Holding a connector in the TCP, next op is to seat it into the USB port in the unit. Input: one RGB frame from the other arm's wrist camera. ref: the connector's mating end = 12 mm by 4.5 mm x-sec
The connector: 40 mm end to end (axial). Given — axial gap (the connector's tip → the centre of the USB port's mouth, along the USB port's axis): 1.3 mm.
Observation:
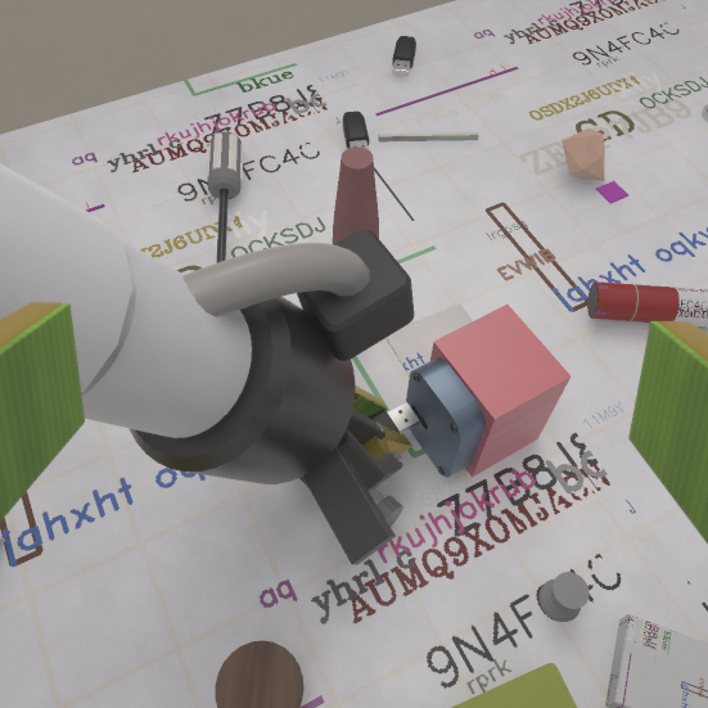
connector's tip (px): (413, 412)
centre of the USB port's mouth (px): (419, 417)
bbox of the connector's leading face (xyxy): [406, 401, 420, 424]
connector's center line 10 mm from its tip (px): (395, 422)
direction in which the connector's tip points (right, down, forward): [0.87, -0.44, 0.24]
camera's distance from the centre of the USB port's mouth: 33.7 cm
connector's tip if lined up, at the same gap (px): (417, 418)
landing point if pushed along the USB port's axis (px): (415, 411)
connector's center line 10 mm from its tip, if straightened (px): (395, 422)
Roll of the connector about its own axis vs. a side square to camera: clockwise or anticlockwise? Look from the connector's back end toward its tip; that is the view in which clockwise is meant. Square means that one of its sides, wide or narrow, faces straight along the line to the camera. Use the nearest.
anticlockwise
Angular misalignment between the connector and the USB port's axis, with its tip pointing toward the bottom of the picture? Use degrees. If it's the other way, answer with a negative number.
-0.1
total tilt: 3.0°
